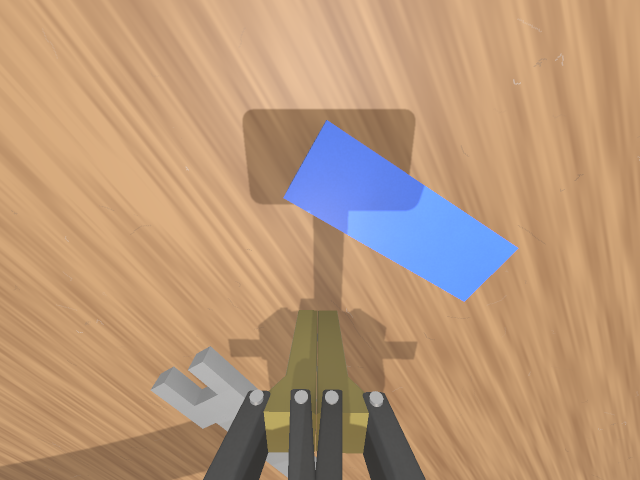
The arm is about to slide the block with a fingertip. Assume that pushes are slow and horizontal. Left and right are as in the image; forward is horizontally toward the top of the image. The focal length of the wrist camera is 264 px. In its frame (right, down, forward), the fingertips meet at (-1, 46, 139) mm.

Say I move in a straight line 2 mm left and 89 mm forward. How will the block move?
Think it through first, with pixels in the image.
The push goes from (317, 327) to (310, 150).
In the image, it goes mostly up.
The center of mass is at (398, 215).
The push's line passes left of the center of mass.
Pushing up, left of the center of mass, turns it clockwise.
Answer: It slides, and turns clockwise by about 30° (seen from above).

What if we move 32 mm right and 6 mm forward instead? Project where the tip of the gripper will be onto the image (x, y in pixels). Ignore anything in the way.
(380, 319)

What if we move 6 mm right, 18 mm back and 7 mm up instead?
(329, 364)

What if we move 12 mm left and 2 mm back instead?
(294, 331)

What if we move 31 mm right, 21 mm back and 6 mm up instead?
(375, 365)
